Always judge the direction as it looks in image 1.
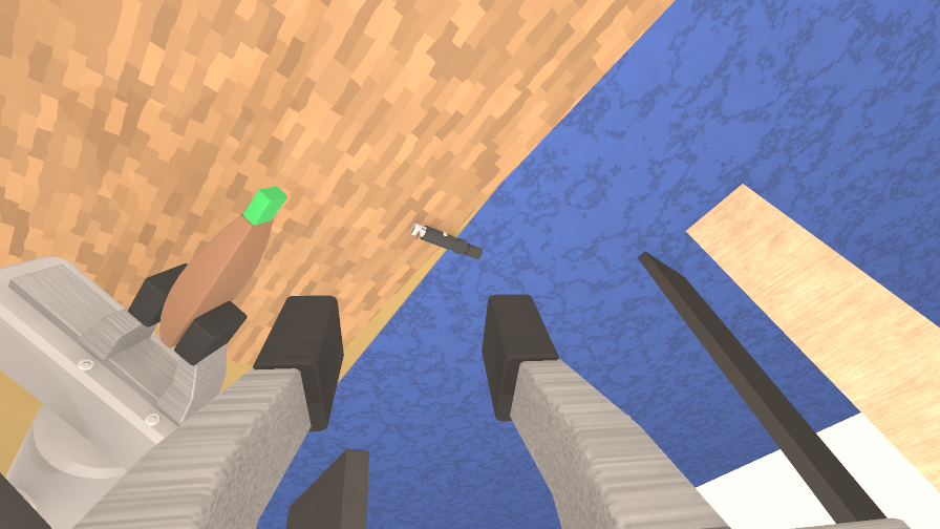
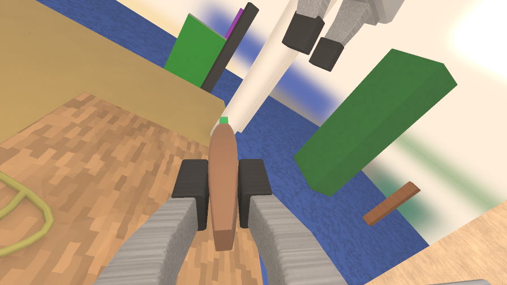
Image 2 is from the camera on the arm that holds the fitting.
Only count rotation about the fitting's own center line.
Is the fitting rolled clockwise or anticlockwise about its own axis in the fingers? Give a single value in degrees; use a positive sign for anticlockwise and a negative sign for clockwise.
-2
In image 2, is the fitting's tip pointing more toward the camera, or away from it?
away
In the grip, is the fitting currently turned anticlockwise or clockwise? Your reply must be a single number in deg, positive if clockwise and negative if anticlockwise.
2
